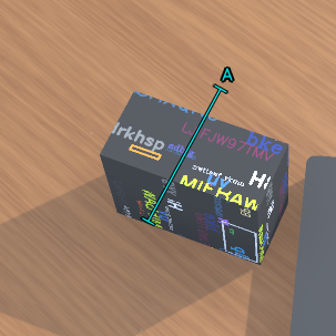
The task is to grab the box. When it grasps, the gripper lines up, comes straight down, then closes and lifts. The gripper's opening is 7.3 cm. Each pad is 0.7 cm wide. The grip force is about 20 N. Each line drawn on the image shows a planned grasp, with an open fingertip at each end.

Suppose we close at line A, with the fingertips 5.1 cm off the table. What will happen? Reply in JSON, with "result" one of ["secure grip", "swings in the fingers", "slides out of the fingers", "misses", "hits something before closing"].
{"result": "secure grip"}
